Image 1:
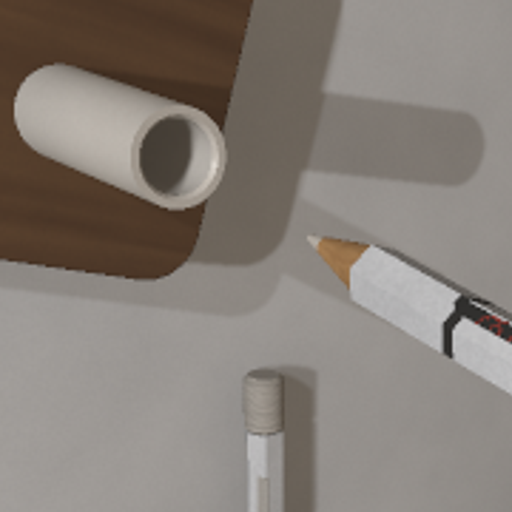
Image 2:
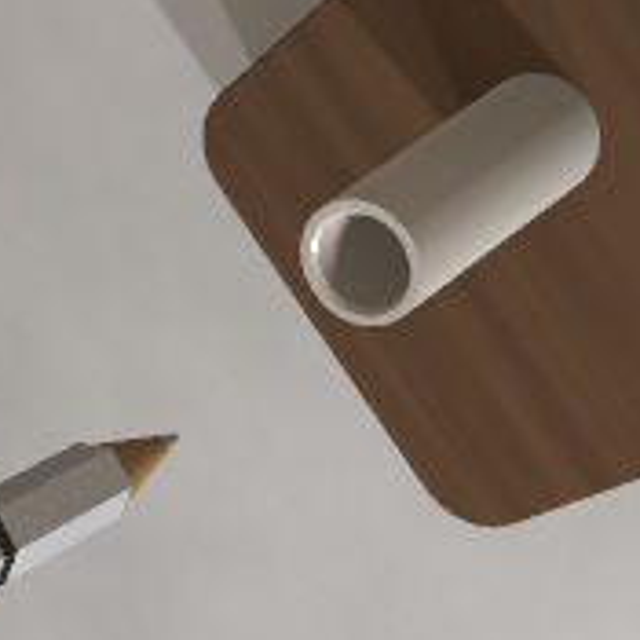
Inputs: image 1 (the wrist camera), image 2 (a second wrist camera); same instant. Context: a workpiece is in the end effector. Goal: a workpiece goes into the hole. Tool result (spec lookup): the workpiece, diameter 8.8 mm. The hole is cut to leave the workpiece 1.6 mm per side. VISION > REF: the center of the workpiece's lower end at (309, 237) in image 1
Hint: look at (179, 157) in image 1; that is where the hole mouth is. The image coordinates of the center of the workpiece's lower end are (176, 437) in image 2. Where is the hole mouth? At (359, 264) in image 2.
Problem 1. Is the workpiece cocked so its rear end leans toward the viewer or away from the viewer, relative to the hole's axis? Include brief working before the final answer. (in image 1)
Leading end at (309, 237)
30 mm back along its center line: (470, 329)
If it were straight, that would be at (462, 299)
The difference has a component of 20.9 px away from the viewer
At about 5.74 px/mm, that's 20.9 / 5.74 = 3.6 mm
Its rear end leans asin(3.6 / 30) = 7° that way, so its leading end points toward the viewer
Answer: away
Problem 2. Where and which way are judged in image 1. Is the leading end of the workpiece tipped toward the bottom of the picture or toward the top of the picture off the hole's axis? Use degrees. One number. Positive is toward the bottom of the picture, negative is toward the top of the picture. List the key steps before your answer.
Leading end at (309, 237)
30 mm back along its center line: (470, 329)
If it were straight, that would be at (462, 299)
The difference has a component of 25.6 px toward the bottom of the picture
At about 8.2 px/mm, that's 25.6 / 8.2 = 3.1 mm
Its rear end leans asin(3.1 / 30) = 6° that way, so its leading end points toward the top of the picture
Answer: -6
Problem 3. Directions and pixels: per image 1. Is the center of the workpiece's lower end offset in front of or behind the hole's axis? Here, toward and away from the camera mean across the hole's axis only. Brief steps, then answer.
Image 1: leading end at (309, 237), hole at (179, 157)
Image 2: leading end at (176, 437), hole at (359, 264)
Let g be the gap along the axis, d the offset away from image 1's camera, and s the offset downward in image 1
s ≈ 3.7 mm
In image 1 it looks 18.1 mm out along the axis: 0.54 g + 0.84 d - 0.01 s = 18.1
In image 2 it looks 23.7 mm out along the axis: 0.68 g - 0.14 d - 0.72 s = 23.7
Solving: g = 38.2 mm, d = -2.9 mm
Answer: in front
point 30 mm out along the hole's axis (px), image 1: (298, 203)
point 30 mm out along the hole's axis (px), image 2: (190, 386)
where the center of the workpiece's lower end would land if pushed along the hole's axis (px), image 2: (395, 275)
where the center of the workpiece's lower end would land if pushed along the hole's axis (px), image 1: (154, 174)
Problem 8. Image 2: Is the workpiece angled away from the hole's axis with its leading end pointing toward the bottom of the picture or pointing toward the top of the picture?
down
